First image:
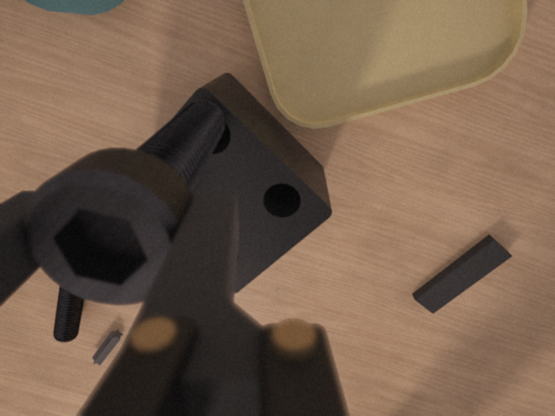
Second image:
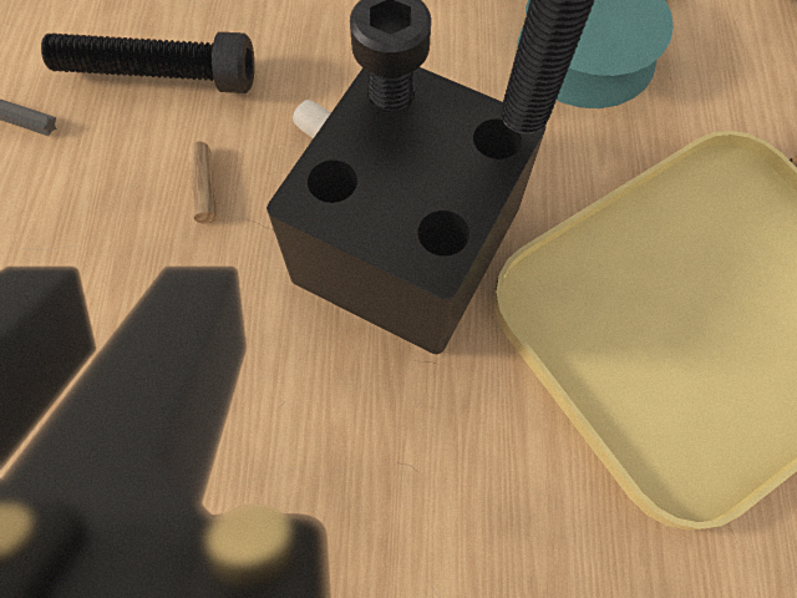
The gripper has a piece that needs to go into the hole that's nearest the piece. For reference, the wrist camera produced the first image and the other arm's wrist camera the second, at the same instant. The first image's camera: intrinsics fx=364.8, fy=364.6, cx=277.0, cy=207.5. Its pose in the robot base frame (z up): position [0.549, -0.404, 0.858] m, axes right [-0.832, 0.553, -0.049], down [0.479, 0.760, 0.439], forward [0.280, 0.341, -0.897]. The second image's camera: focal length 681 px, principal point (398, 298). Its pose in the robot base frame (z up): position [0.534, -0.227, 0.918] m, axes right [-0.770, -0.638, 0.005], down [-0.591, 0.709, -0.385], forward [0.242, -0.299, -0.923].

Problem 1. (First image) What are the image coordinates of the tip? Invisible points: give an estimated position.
(204, 121)
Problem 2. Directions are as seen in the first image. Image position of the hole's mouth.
(210, 134)
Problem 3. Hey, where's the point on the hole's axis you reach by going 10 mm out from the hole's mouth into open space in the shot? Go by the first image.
(206, 140)
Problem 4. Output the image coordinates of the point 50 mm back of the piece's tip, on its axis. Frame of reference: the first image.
(177, 154)
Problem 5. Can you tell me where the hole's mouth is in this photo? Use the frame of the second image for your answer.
(497, 138)
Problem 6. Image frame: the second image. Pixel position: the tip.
(524, 115)
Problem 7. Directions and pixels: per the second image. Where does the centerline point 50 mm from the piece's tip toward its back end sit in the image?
(553, 26)
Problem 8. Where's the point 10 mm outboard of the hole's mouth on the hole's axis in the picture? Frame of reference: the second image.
(500, 124)
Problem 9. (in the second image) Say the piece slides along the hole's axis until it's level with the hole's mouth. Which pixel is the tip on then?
(519, 134)
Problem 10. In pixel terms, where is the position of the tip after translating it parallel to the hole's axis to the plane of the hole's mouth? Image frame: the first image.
(210, 115)
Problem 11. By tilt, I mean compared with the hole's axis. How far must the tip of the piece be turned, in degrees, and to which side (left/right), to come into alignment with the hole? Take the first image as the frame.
3 degrees, right
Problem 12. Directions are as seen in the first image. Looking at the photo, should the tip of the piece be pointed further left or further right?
It should be pointed further right.
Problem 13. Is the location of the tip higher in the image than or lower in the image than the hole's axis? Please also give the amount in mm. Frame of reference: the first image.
Higher, 9.6 mm
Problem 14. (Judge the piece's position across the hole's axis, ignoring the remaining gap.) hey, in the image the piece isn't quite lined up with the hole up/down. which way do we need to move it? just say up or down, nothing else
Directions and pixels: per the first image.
down
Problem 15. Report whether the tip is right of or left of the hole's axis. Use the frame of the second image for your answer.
Right
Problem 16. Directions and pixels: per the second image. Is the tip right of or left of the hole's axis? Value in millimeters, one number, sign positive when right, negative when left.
8.4
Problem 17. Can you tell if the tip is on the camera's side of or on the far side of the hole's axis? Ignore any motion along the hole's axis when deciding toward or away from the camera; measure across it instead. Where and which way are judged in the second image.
Far side
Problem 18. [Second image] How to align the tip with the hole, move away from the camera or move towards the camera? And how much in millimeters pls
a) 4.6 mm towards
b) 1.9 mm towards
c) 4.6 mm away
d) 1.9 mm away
a
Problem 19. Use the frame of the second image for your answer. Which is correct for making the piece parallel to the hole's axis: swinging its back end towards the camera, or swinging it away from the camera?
Away
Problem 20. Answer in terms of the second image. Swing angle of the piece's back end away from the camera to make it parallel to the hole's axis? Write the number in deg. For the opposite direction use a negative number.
2
